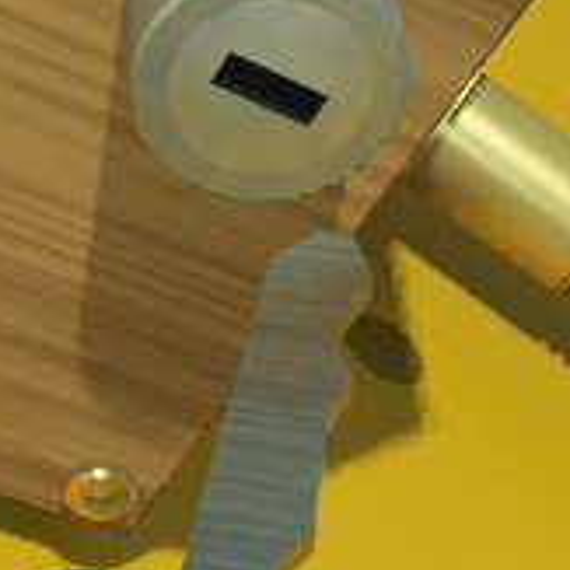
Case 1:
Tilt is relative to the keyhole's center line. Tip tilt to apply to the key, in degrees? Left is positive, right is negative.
+16°

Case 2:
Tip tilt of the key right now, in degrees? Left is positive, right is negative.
-16°

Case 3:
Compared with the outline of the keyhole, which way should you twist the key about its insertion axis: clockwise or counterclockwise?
Twist it clockwise.

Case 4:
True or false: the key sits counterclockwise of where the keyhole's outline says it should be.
True.

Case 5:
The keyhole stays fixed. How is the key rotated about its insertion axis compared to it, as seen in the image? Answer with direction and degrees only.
counterclockwise 30 degrees

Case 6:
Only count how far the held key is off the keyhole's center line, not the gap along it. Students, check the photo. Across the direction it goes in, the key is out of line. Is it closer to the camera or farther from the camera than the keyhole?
Farther

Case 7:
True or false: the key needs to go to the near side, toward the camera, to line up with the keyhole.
True

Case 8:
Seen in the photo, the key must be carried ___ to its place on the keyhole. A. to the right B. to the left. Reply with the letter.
B

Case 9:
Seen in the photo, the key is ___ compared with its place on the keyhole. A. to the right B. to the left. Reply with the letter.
A

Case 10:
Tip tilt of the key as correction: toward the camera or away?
As correction, the tip should be tilted 3° away from the camera.

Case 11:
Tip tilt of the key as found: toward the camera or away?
As found, the tip is tilted 3° toward the camera.

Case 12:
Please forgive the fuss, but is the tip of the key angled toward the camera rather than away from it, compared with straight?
Yes
